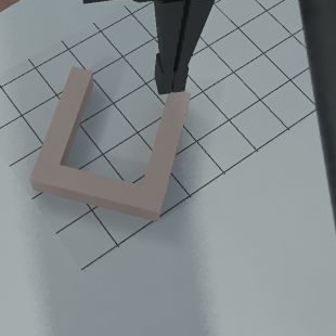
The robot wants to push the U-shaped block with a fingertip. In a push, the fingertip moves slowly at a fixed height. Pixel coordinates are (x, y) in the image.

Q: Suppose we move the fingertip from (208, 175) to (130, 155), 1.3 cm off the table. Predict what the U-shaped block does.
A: It slides along with almost no turn.
